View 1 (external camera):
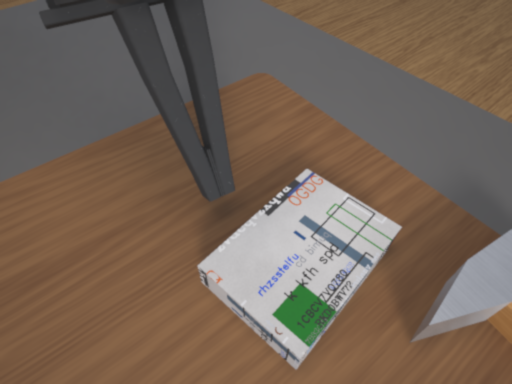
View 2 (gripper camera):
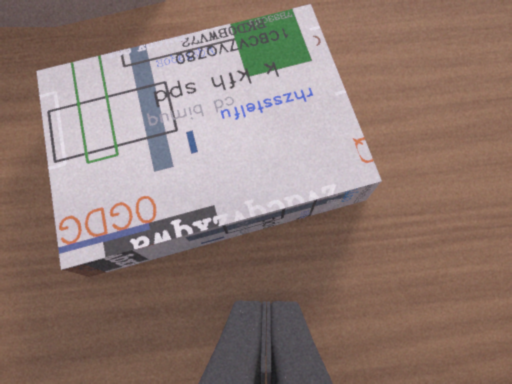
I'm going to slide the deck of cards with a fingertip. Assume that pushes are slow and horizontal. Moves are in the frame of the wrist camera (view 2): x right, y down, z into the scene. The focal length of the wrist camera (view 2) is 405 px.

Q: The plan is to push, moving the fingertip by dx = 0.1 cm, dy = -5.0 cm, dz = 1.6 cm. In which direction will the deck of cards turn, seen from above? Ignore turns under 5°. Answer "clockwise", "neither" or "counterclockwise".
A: counterclockwise
